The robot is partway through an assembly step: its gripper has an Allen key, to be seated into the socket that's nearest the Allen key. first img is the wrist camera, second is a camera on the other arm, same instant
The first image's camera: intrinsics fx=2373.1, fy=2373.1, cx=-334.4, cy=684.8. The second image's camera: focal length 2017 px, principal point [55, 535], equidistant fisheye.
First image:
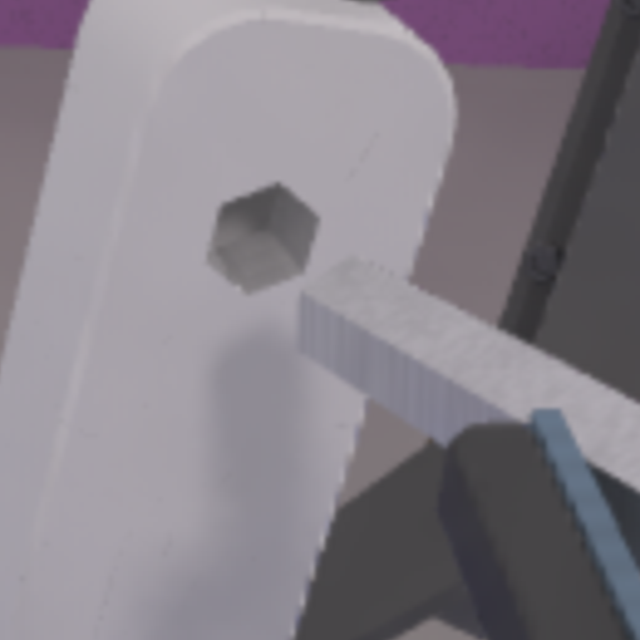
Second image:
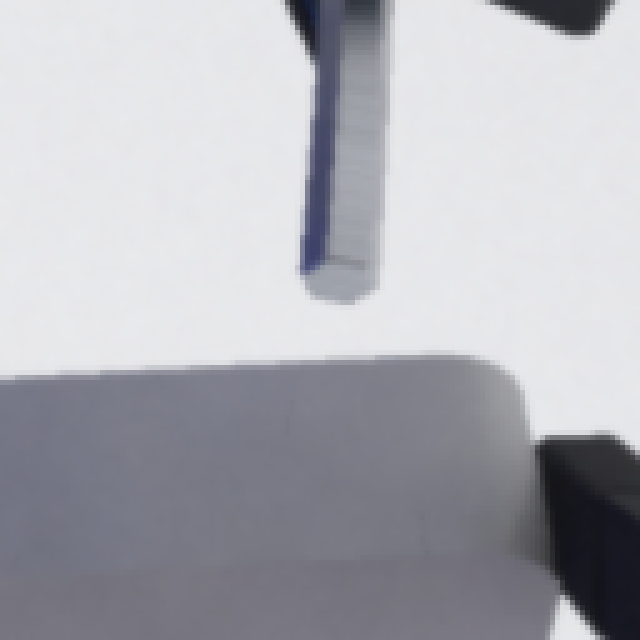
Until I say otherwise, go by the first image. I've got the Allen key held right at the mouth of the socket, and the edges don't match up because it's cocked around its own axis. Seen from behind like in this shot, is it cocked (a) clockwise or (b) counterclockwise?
b

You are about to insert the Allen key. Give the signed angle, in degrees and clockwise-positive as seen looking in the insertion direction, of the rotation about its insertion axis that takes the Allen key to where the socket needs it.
+12°

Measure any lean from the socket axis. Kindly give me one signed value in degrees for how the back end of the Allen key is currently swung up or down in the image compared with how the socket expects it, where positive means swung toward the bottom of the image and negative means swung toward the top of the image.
-8°

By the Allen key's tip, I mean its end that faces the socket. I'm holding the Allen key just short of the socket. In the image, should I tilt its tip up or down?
Up

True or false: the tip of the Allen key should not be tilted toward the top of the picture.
False

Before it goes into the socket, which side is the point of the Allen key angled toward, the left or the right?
It's angled toward the left.

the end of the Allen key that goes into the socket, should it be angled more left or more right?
right

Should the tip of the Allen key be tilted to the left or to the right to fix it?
The tip should be tilted to the right.

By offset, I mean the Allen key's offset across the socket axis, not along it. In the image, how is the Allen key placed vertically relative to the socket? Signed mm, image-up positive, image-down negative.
+1.7 mm

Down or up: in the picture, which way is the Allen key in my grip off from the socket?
up

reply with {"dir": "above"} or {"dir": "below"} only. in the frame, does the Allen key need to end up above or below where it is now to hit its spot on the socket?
{"dir": "below"}
